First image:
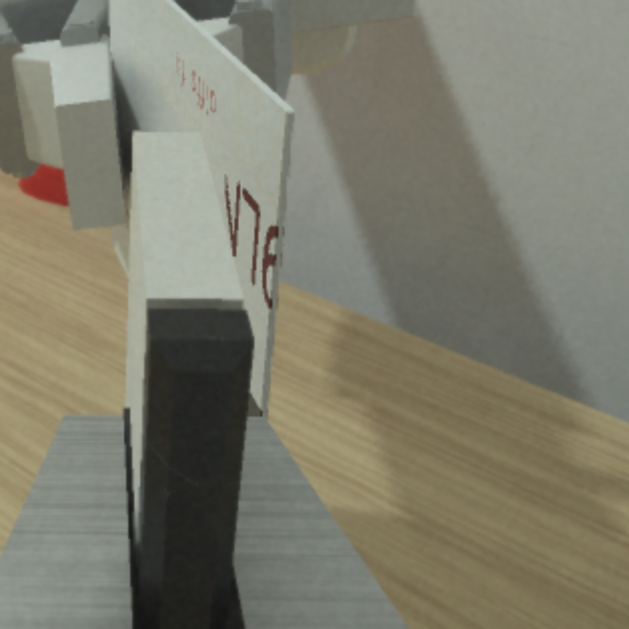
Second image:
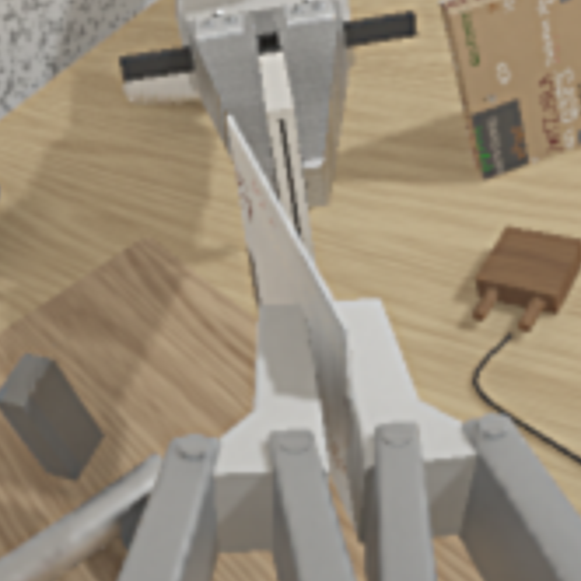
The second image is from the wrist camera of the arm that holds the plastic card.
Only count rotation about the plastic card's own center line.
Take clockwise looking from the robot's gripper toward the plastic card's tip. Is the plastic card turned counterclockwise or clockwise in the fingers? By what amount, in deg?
Counterclockwise, 6°
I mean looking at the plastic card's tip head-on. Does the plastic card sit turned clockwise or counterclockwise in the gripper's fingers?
Clockwise
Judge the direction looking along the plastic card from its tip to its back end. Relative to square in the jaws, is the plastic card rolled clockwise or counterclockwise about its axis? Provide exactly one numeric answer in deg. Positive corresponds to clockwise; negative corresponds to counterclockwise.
+6
